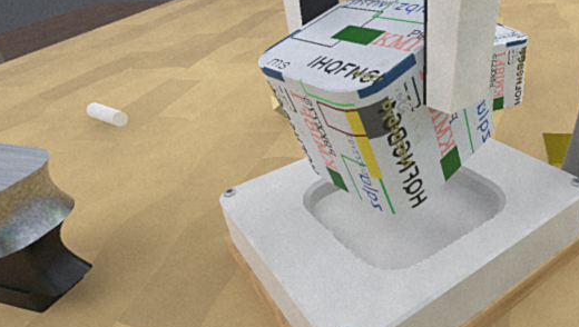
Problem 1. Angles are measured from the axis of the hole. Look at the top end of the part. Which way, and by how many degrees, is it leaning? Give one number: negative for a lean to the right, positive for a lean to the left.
+12°
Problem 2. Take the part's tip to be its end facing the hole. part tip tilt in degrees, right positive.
12
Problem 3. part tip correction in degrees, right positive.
-12
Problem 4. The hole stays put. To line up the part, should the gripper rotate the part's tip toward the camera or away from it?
Rotate the tip 8° toward the camera.
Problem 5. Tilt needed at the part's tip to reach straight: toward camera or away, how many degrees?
Toward, 8°
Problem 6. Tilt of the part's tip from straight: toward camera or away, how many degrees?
Away, 8°
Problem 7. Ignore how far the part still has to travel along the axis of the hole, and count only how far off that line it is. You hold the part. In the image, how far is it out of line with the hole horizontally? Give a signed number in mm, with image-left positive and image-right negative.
-0.8 mm
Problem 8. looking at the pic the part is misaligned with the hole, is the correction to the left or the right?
to the left
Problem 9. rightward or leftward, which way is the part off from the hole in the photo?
rightward
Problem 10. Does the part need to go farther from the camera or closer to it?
Closer to the camera, by 2.6 mm.
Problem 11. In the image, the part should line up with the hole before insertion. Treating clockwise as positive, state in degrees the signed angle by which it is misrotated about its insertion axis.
-6°
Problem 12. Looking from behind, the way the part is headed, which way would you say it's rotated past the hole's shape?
Counterclockwise.
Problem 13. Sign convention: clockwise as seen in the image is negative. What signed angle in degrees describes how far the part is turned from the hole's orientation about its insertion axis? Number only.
6
